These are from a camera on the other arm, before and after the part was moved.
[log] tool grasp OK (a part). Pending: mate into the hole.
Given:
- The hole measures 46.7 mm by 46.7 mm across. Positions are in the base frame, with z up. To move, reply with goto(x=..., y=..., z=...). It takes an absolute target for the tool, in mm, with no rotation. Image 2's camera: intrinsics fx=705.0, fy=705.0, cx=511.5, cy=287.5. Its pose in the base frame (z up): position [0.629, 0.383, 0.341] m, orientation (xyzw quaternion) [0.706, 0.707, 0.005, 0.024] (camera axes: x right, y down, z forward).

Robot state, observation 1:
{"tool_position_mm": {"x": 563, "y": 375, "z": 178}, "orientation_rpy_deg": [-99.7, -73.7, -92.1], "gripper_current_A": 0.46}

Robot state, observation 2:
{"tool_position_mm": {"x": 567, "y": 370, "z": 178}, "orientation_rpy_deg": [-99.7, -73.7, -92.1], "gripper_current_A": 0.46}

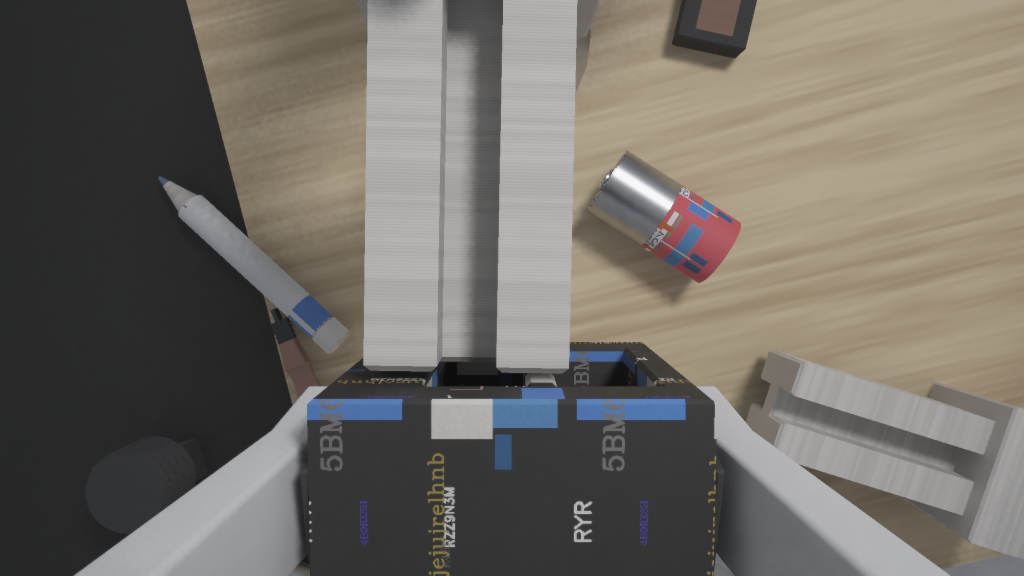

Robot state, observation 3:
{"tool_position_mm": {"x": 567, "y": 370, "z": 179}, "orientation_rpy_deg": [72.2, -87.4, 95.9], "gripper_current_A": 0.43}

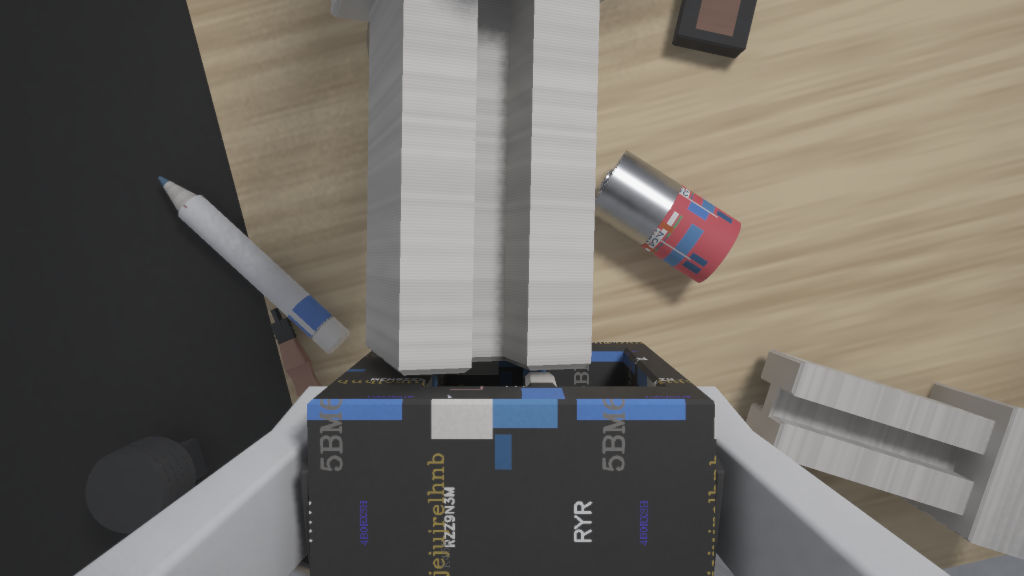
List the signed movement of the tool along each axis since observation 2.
{"x": 0, "y": 0, "z": 1}
